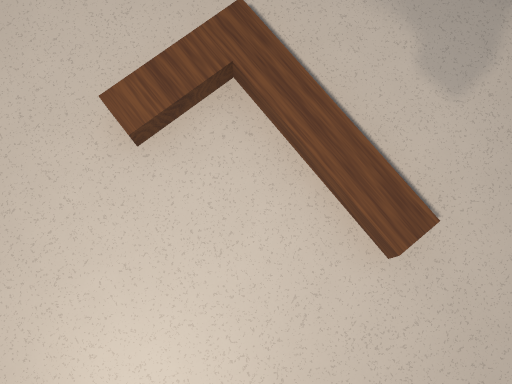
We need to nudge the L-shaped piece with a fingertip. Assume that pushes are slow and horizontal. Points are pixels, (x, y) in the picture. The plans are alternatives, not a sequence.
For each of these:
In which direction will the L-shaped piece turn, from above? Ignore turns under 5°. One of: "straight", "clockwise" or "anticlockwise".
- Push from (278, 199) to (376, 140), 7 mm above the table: anticlockwise
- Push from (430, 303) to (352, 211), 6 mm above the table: straight
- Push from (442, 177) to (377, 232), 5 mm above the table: clockwise
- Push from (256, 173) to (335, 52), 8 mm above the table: anticlockwise
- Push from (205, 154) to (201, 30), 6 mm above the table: clockwise
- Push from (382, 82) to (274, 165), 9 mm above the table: clockwise
